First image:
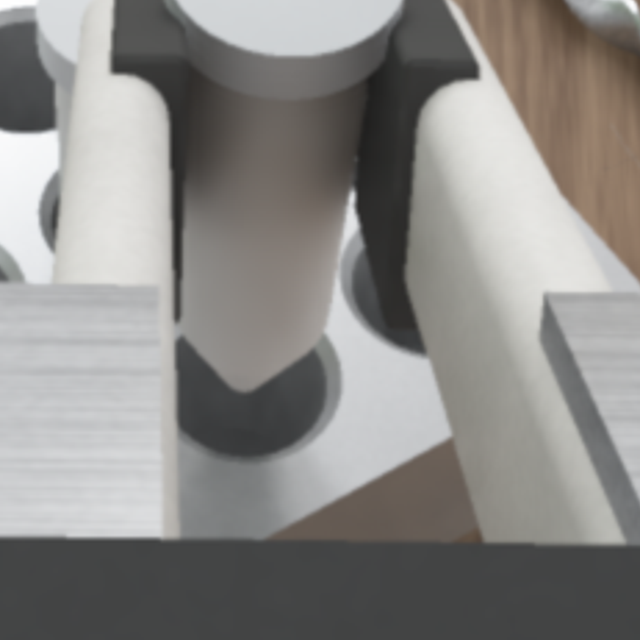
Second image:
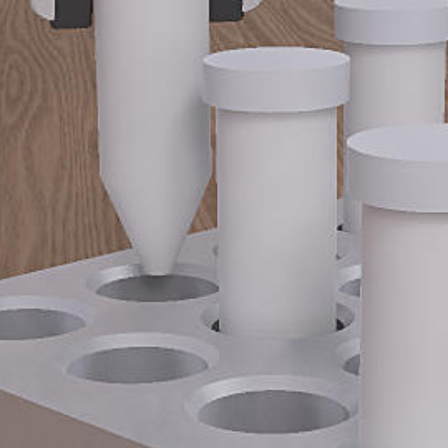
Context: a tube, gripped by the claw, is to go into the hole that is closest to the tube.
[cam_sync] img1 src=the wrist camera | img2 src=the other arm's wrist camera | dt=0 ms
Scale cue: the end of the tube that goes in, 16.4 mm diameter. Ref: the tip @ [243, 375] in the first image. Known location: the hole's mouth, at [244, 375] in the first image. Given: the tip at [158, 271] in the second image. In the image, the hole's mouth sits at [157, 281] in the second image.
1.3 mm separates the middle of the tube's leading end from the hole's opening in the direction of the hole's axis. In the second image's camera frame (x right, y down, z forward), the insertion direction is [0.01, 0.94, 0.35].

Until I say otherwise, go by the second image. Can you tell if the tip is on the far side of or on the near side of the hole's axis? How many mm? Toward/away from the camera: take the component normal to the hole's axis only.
Far side, 1 mm
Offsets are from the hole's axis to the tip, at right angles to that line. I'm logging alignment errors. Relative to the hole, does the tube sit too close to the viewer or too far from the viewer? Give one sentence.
It sits too far from the viewer.
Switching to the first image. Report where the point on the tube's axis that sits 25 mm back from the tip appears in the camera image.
[257, 244]
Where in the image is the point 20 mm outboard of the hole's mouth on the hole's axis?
[256, 273]
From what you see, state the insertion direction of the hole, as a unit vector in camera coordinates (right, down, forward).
[-0.02, 0.62, 0.79]
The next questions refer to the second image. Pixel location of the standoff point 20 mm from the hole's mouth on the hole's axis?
[153, 148]
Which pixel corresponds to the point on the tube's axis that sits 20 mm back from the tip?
[154, 139]
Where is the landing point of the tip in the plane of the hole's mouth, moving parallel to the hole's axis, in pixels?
[158, 279]
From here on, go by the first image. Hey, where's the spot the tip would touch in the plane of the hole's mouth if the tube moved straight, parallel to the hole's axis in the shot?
[242, 381]
